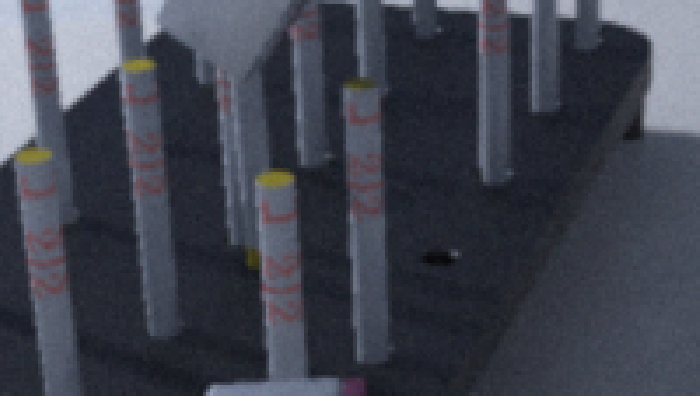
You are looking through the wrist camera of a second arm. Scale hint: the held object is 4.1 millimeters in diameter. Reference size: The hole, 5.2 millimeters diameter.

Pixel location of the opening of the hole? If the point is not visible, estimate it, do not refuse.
(439, 257)
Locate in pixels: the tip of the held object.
(263, 262)
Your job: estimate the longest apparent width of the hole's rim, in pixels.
37
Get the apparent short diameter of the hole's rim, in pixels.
16
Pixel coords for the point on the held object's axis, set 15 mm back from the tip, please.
(253, 161)
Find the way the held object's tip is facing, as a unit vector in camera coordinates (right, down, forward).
[0.06, 0.86, 0.51]
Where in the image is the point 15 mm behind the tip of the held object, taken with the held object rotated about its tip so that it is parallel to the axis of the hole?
(256, 161)
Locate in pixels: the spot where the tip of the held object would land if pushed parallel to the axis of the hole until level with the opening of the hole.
(264, 272)
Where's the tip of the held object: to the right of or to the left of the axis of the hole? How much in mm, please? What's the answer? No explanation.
24.4 mm left
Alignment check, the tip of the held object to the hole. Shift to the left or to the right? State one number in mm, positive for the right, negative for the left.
24.4
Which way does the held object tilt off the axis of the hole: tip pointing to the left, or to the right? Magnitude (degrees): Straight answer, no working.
1° right
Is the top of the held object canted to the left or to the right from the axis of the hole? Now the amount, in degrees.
1° left
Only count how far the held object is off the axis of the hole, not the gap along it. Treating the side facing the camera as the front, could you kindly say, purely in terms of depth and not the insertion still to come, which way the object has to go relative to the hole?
Toward the back
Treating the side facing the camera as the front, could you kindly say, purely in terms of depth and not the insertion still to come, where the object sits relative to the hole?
In front of it
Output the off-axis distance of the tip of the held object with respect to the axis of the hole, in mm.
24.5
